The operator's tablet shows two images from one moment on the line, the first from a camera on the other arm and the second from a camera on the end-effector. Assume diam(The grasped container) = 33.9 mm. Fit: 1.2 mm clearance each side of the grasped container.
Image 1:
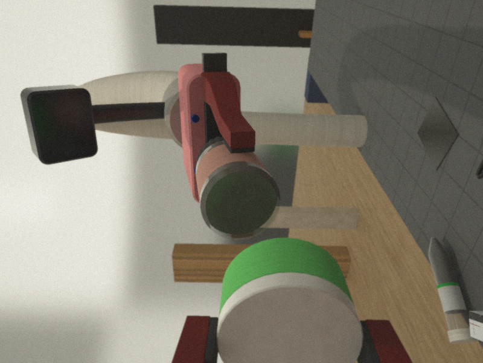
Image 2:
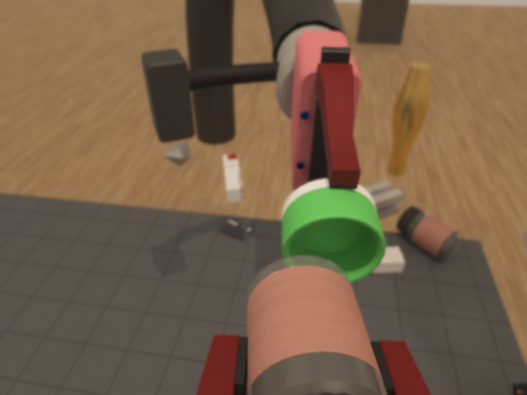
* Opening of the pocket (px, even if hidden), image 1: (283, 288)
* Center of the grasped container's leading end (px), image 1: (241, 205)
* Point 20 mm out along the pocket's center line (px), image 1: (279, 255)
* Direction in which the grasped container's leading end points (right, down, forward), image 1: [0.16, 0.34, -0.93]
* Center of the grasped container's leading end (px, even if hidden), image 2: (298, 292)
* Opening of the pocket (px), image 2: (333, 253)
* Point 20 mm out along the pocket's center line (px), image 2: (338, 293)
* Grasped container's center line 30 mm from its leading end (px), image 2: (311, 371)
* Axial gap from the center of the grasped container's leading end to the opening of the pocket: 31.0 mm
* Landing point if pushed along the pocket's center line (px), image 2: (296, 226)
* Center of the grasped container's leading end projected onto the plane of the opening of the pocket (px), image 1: (239, 248)

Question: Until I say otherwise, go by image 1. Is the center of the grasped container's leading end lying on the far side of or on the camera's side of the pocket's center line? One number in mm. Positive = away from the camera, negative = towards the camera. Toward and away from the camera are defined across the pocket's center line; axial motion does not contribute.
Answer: -17.2

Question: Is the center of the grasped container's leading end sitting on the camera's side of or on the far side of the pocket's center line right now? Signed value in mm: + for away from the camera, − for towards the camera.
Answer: -17.2

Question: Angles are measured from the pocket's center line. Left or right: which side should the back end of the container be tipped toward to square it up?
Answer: Right

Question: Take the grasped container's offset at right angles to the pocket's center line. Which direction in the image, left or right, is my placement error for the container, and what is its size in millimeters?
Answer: Left, 14.5 mm

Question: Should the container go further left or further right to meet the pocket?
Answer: right

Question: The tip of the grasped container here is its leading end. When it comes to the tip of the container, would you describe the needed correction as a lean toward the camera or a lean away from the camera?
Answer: Away

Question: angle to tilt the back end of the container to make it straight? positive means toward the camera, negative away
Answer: +3°

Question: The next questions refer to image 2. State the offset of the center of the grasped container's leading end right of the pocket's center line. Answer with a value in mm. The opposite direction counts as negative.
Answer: -13.9

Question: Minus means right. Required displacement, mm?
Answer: -13.9 mm

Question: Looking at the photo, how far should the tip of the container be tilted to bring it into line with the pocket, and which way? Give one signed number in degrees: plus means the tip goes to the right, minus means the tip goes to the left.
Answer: 5°

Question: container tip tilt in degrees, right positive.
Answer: -5
